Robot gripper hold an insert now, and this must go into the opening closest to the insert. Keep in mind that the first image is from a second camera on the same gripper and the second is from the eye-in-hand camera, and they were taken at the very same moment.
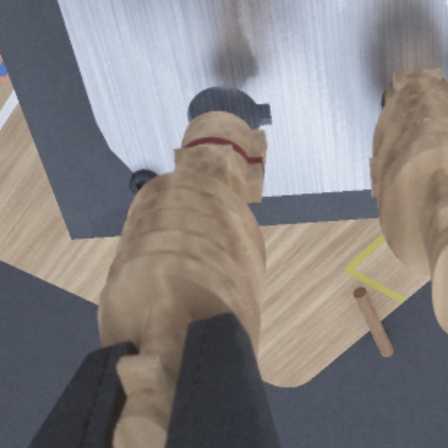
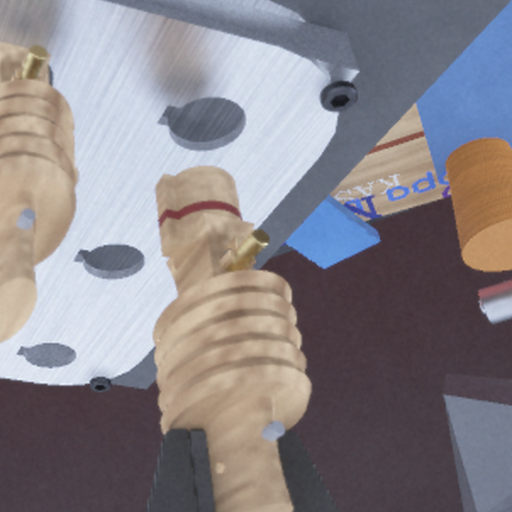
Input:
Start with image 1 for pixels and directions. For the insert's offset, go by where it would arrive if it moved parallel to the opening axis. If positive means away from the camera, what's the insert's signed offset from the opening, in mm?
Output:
-3 mm

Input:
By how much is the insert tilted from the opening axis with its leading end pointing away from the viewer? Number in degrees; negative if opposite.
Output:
0.0
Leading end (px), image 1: (220, 139)
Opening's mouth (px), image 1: (224, 117)
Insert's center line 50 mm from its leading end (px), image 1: (160, 434)
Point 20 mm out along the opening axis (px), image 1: (209, 191)
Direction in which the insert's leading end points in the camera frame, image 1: [-0.03, -0.56, 0.83]
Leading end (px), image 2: (200, 187)
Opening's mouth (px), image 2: (207, 125)
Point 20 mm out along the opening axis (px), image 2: (222, 221)
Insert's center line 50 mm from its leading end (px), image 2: (245, 496)
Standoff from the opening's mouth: 11 mm
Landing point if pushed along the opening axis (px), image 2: (192, 136)
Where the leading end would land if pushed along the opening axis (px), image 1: (227, 101)

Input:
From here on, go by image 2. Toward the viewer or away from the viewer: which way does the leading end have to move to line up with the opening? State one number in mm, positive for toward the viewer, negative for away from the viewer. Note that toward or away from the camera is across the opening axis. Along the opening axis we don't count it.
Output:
2

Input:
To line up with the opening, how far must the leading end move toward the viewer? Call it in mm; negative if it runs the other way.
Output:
2
